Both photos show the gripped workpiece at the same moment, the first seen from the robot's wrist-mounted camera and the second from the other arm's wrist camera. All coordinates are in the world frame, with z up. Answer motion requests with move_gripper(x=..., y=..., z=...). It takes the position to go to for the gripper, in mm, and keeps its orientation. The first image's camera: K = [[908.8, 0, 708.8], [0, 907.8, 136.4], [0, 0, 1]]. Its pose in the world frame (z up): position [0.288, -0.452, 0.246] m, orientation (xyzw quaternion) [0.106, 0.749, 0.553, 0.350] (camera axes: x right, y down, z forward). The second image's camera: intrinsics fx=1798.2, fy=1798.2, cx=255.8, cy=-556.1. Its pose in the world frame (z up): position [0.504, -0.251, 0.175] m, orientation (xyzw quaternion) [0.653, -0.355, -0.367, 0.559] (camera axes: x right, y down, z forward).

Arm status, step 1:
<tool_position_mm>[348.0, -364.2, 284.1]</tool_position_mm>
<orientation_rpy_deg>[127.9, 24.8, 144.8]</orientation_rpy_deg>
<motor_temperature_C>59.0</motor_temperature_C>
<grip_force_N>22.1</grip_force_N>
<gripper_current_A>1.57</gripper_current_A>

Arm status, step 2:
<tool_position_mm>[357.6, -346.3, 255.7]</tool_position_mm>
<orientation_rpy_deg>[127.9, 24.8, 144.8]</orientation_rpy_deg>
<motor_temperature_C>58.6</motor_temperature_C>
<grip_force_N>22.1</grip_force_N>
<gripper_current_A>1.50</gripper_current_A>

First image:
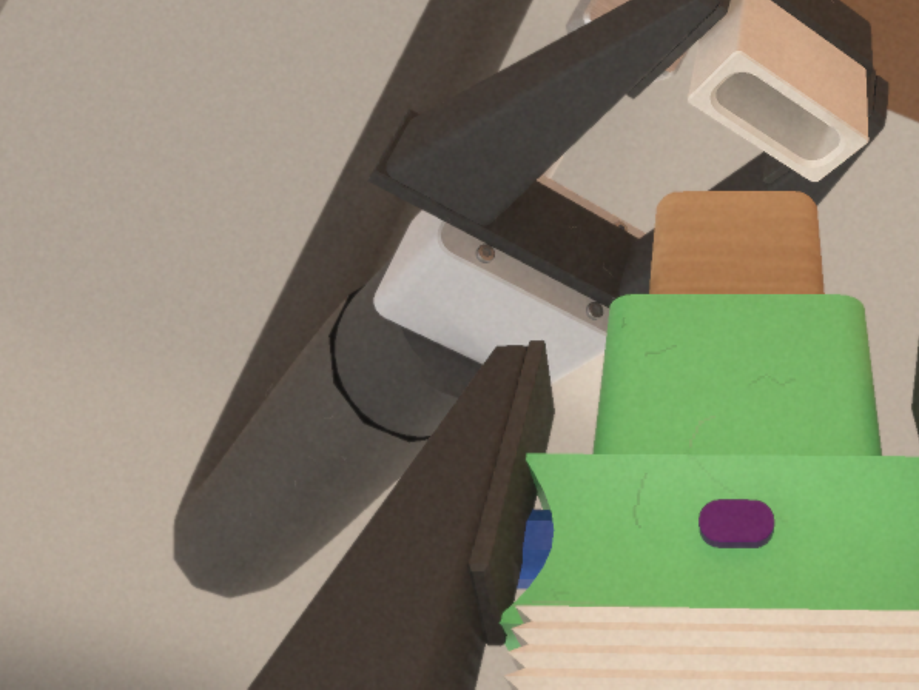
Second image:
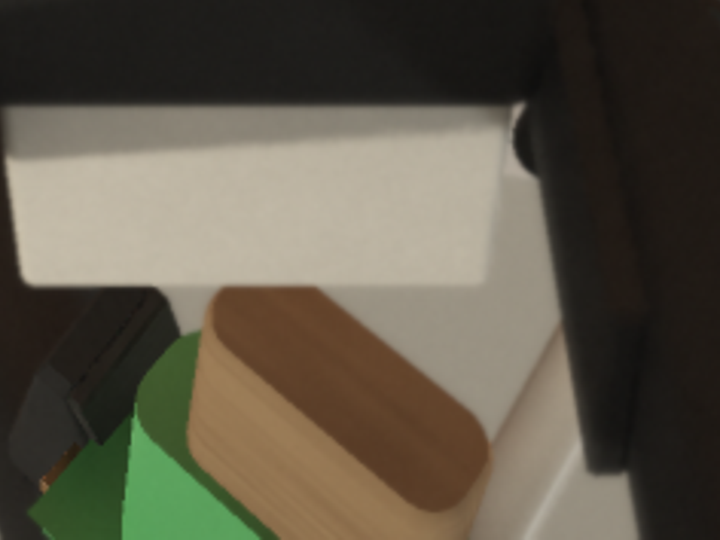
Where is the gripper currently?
[357.6, -346.3, 255.7]
